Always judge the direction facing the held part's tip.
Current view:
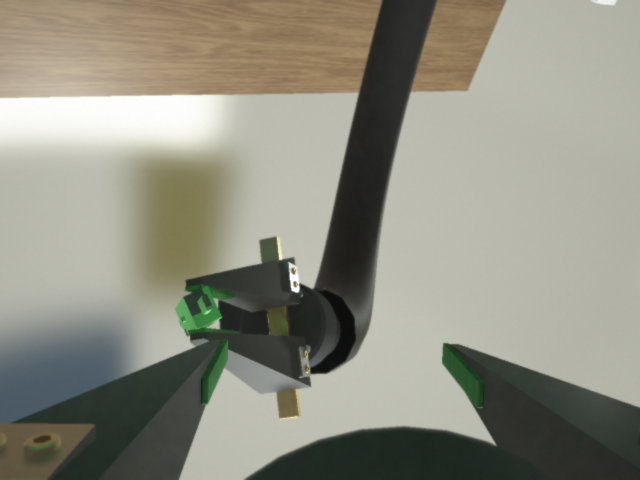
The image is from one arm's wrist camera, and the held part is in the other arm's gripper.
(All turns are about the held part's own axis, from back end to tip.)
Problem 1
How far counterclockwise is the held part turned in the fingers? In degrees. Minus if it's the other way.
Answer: 20
